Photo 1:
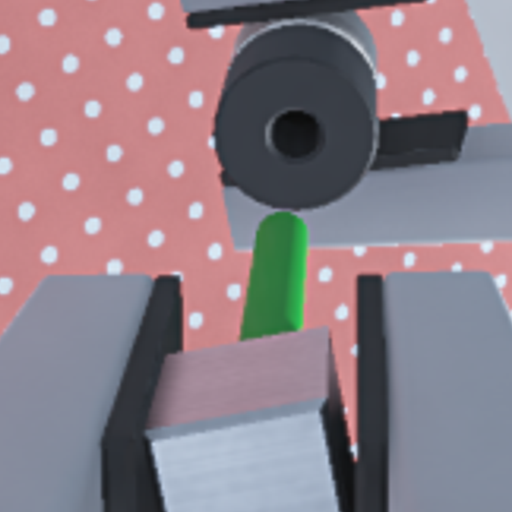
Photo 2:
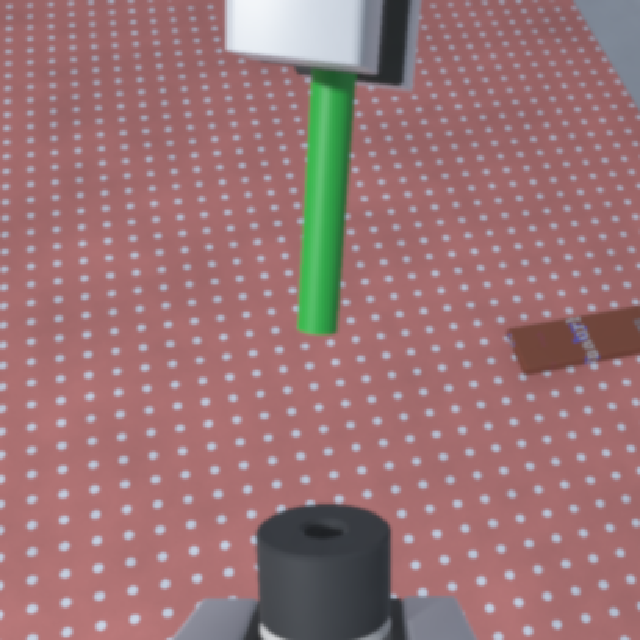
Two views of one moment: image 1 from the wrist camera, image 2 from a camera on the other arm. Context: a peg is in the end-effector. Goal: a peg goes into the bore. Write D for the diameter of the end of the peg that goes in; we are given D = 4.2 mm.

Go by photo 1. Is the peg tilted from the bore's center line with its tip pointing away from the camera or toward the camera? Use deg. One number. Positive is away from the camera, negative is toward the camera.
5

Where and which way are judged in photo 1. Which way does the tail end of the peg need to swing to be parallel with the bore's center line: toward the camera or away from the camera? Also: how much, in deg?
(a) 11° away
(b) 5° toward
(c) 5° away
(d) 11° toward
c
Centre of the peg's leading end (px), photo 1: (282, 236)
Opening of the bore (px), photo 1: (295, 136)
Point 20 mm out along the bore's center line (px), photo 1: (283, 220)
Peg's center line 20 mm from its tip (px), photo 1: (271, 328)
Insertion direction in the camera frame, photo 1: [-0.06, -0.28, 0.96]
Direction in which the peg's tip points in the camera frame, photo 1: [-0.08, -0.19, 0.98]
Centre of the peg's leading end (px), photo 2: (317, 329)
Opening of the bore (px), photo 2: (323, 528)
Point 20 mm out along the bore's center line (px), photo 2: (320, 355)
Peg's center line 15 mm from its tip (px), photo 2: (327, 179)
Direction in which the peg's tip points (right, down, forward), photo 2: [-0.12, 0.92, 0.37]
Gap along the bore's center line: 22.7 mm
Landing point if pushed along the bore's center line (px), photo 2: (321, 528)
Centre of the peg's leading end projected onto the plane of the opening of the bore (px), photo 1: (295, 138)
